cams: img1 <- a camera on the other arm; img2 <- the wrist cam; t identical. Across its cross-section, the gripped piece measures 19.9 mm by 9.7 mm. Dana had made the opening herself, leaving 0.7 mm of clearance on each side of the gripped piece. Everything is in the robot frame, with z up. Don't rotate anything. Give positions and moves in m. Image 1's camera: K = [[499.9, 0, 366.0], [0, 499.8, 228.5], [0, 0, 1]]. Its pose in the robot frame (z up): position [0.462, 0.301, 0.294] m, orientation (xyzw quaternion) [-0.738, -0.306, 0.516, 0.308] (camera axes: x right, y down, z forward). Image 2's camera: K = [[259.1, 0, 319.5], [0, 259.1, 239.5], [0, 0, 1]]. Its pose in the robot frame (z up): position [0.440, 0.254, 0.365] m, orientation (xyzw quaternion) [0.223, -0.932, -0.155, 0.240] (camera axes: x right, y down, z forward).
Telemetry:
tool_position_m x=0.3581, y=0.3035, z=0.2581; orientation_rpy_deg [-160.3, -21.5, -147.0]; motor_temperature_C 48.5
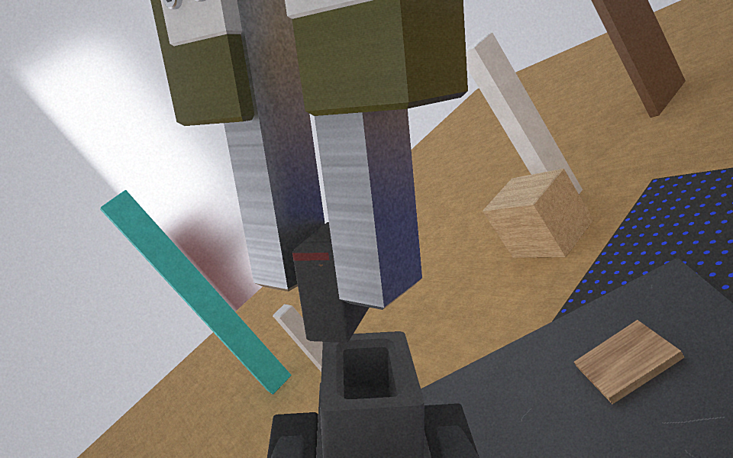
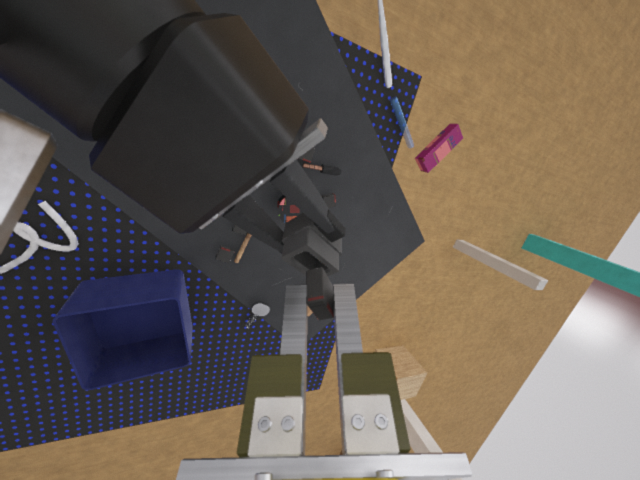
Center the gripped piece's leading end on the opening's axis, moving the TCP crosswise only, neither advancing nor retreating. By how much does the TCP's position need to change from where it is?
x=0.0042, y=0.0035, z=-0.0029
